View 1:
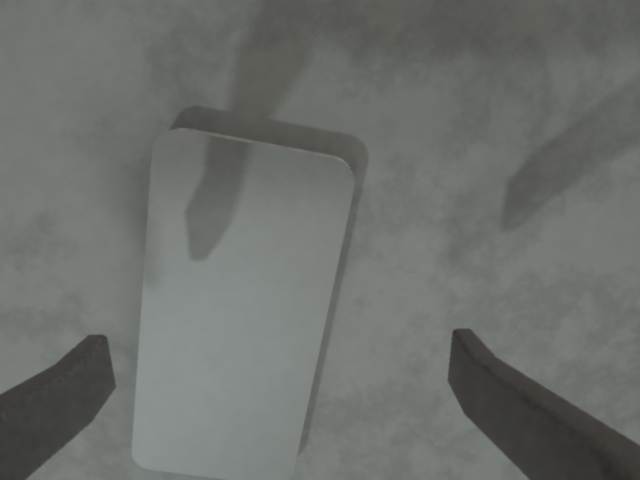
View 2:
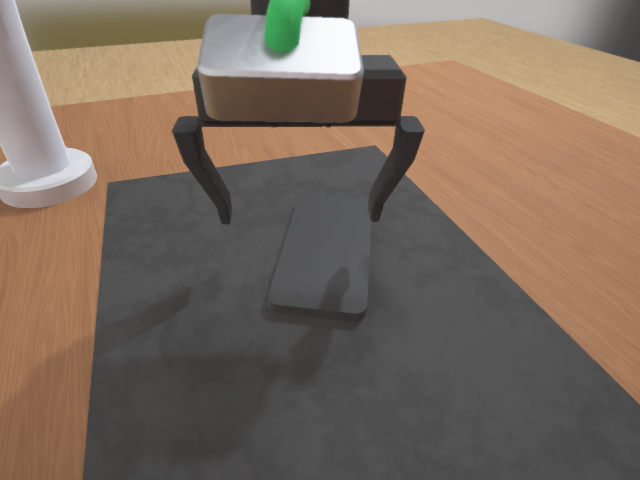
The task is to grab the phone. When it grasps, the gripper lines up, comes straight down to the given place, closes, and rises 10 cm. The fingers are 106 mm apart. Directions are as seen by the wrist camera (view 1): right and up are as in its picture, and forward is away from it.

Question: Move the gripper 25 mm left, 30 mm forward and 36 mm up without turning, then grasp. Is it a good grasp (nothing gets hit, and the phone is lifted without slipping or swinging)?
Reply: Yes

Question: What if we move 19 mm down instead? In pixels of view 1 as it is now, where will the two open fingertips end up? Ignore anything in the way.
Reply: [111, 422] and [449, 416]
